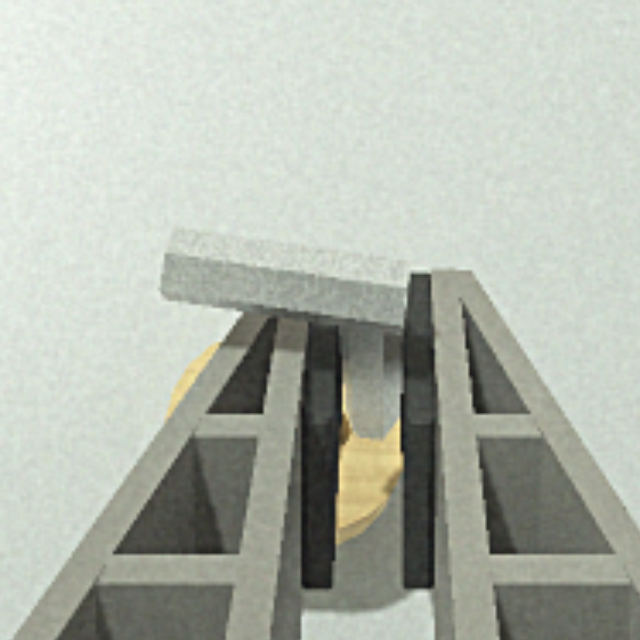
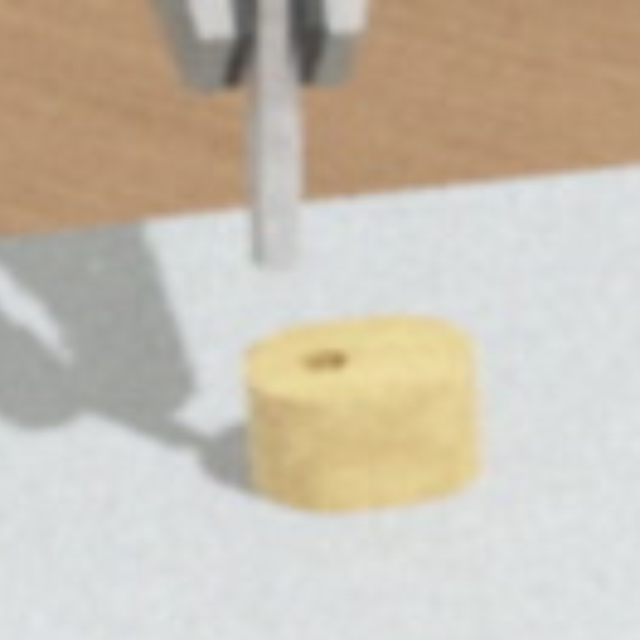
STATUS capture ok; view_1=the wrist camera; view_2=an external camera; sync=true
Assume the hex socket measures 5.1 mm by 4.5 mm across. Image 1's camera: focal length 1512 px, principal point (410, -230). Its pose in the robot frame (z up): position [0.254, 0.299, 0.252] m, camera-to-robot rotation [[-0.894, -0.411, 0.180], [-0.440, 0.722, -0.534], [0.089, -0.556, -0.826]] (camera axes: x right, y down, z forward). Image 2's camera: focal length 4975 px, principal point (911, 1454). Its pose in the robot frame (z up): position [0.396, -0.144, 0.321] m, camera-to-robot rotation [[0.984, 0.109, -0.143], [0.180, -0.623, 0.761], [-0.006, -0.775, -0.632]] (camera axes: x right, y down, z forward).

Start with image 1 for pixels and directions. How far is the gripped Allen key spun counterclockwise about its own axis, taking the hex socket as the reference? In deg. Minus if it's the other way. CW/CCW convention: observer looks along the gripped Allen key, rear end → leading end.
-6

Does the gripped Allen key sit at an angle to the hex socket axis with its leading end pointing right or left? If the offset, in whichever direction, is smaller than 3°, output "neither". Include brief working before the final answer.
Leading end at (372, 413)
30 mm back along its center line: (371, 325)
If it were straight, that would be at (402, 325)
The difference has a component of 30.9 px left
At about 14.32 px/mm, that's 30.9 / 14.32 = 2.2 mm
Its rear end leans asin(2.2 / 30) = 4° that way, so its leading end points right
So: right

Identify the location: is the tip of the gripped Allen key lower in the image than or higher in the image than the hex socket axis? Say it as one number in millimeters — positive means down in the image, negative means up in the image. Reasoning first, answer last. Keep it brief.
Leading end at (372, 413), hex socket at (324, 429)
Gap along the axis ≈ 10.2 mm
Pushed straight in, it lands at (365, 436)
Its miss has a component of 6.0 px down in the image
Scale that way ≈ 11.73 px/mm
Offset = 6.0 / 11.73 = 0.5 mm
So: 0.5
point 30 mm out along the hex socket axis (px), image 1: (341, 351)
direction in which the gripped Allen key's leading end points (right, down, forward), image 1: [-0.02, 0.56, 0.83]
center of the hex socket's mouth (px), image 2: (324, 360)
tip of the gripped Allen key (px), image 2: (275, 264)
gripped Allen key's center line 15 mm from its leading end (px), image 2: (273, 112)
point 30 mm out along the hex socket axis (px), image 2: (297, 60)
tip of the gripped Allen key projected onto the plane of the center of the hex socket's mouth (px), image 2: (285, 363)
